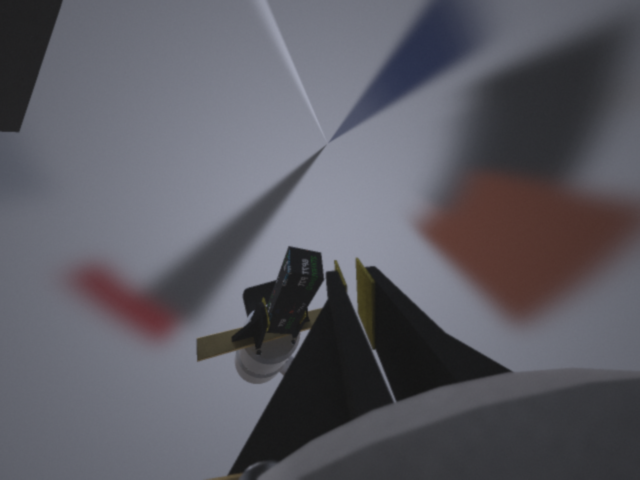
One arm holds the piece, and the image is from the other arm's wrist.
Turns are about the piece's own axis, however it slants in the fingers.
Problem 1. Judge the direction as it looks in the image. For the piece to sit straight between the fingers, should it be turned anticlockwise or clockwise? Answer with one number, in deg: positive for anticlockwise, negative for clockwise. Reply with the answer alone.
19
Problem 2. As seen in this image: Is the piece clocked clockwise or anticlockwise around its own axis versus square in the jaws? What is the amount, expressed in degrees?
Clockwise, 19 degrees
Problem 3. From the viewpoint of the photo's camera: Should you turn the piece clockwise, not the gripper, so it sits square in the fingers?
No
